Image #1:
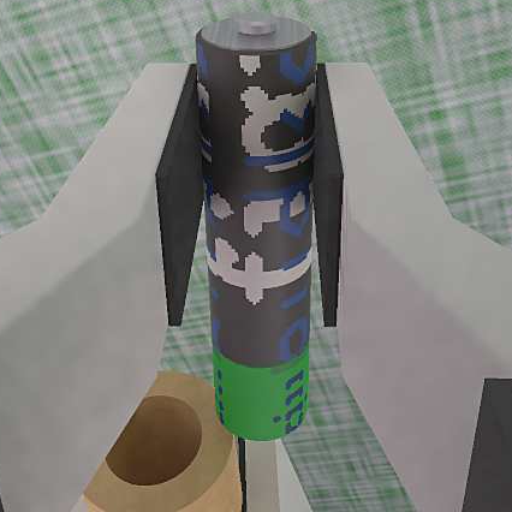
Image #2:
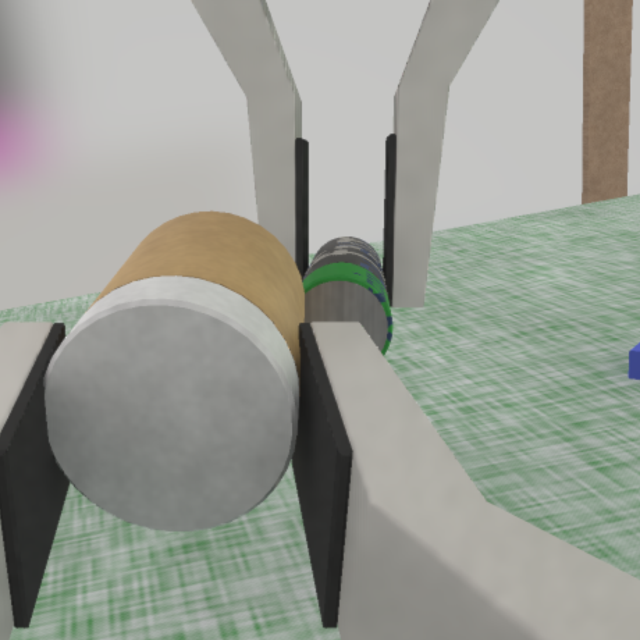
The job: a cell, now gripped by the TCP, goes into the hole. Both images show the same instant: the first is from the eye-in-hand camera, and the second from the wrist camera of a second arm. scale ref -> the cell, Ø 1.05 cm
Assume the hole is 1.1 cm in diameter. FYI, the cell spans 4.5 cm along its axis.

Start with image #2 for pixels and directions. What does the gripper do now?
Tilt the cell's tail end 4.0 degrees left and 8.6 degrees toward the camera, pivoting on its leading end. Move the cell 12 mm left and 1 mm toward the camera. Then push it straight in.
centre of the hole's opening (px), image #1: (153, 438)
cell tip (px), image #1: (261, 406)
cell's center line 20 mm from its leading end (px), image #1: (259, 261)
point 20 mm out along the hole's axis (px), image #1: (122, 317)
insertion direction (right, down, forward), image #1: [0.05, 0.81, 0.58]
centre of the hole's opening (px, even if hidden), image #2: (211, 304)
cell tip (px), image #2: (338, 329)
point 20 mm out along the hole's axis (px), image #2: (232, 250)
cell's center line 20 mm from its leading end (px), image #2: (342, 297)
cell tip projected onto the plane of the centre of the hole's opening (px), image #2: (338, 332)
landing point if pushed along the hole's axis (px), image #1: (262, 410)
